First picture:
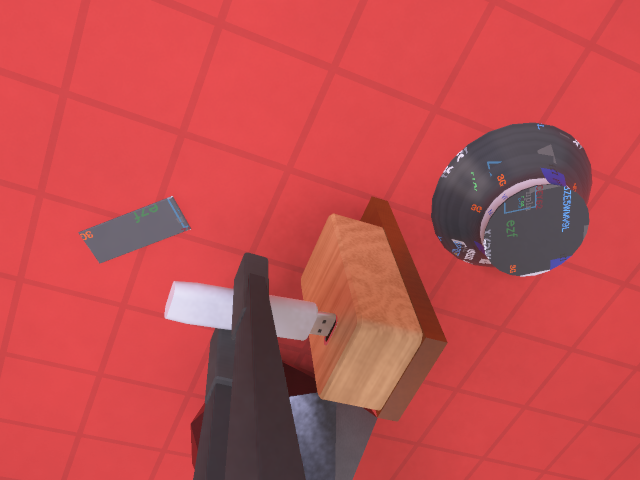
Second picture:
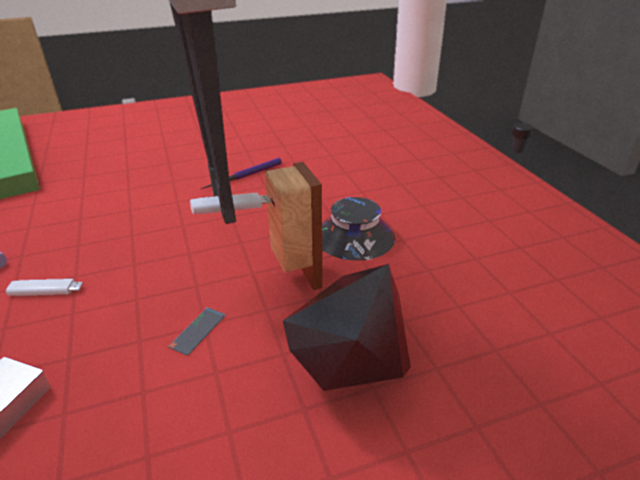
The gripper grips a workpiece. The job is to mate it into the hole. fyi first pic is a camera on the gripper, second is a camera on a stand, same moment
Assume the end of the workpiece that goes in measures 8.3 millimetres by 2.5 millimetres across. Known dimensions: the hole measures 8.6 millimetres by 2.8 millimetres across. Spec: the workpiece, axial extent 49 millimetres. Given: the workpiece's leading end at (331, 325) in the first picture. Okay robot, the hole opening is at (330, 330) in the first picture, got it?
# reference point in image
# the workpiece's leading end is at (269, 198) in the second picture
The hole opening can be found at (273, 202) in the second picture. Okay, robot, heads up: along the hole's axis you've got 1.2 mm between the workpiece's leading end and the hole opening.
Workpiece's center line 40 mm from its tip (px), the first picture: (201, 304)
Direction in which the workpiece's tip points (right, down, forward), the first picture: [0.91, 0.19, 0.37]
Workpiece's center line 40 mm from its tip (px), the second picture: (206, 205)
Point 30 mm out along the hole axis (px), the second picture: (226, 212)
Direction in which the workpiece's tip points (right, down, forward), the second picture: [0.92, -0.13, 0.36]
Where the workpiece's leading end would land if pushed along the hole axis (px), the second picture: (271, 198)
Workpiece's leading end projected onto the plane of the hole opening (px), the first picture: (334, 326)
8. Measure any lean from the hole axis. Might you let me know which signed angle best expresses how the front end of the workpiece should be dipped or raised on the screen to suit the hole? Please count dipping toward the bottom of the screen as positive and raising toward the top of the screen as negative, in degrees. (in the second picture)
-5°
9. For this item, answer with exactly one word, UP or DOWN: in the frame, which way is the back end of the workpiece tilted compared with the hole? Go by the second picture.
UP
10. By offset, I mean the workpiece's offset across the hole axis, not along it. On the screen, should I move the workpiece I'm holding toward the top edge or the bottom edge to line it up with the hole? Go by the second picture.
bottom
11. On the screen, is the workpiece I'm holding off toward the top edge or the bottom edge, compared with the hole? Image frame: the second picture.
top
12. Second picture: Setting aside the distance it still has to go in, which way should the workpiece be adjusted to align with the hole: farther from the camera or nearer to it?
Nearer
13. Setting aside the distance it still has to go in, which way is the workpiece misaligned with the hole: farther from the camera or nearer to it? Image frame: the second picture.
Farther
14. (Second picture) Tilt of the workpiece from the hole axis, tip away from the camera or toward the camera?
Away
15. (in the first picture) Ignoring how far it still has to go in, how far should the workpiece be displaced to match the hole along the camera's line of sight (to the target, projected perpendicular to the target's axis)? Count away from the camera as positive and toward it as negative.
+2.9 mm
